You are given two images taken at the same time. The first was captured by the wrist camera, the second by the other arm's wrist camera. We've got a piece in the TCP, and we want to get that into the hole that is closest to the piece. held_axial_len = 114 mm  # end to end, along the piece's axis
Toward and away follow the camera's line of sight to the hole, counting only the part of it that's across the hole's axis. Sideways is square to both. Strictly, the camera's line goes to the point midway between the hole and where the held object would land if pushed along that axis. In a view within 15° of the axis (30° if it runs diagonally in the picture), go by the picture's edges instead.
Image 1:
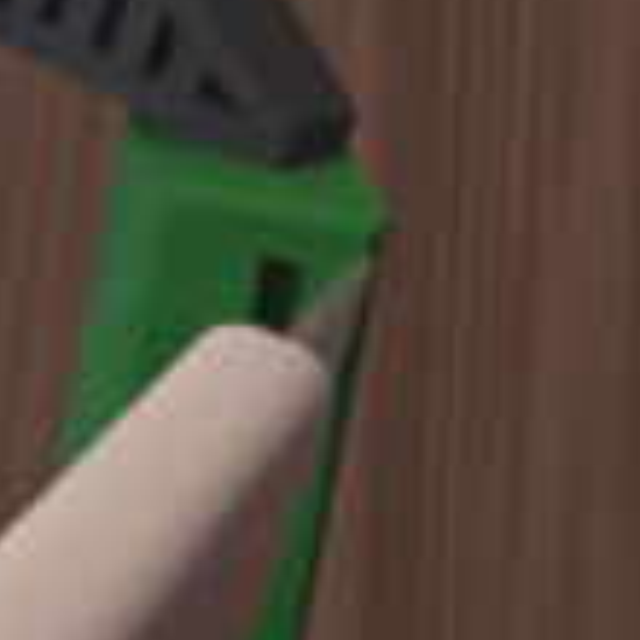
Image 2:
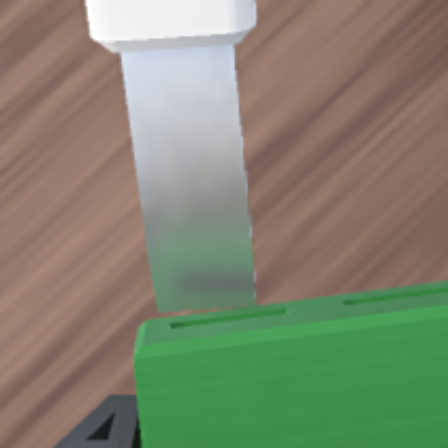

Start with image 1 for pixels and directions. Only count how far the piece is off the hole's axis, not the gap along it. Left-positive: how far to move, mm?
5.7 mm
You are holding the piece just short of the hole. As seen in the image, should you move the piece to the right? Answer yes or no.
No
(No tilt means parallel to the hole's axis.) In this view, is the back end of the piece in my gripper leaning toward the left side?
Yes
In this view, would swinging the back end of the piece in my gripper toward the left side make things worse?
Yes
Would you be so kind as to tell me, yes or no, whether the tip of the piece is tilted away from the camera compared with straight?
Yes
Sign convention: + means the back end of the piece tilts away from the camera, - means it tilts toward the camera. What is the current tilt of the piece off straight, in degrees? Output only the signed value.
-12.1
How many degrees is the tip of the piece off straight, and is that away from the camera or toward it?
12.1°, away from the camera
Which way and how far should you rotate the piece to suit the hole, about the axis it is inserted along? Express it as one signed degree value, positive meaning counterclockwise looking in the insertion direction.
+7.5°
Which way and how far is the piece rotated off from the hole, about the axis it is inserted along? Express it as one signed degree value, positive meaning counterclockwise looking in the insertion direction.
-7.5°
